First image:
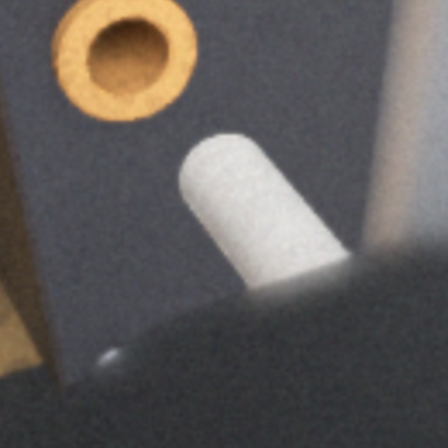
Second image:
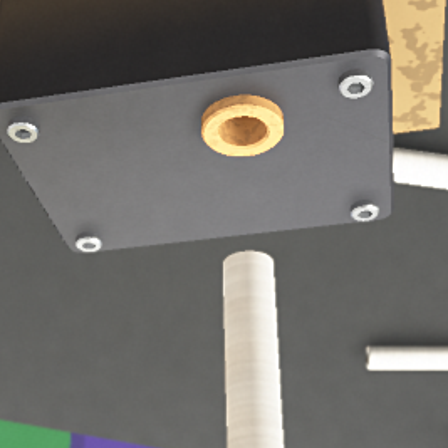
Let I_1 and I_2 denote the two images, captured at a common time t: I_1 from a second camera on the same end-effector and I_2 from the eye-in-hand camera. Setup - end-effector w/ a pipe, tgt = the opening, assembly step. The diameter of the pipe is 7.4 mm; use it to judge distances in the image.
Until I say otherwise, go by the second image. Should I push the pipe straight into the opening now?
Yes. It's lined up and straight, so guide it straight in.
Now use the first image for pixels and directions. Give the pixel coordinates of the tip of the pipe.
(222, 174)
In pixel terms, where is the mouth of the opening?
(129, 59)
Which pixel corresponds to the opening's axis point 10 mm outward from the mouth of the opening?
(165, 104)
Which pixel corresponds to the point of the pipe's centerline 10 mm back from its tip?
(267, 231)
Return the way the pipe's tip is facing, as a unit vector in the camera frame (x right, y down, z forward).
[-0.51, -0.45, 0.74]
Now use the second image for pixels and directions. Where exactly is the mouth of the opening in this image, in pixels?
(242, 133)
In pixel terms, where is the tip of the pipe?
(247, 263)
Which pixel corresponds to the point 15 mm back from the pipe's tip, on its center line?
(251, 357)
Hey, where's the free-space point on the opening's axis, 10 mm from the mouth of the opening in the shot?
(244, 185)
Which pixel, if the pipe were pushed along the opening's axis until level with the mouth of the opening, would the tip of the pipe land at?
(242, 133)
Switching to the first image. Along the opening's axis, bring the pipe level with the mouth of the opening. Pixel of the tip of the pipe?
(130, 59)
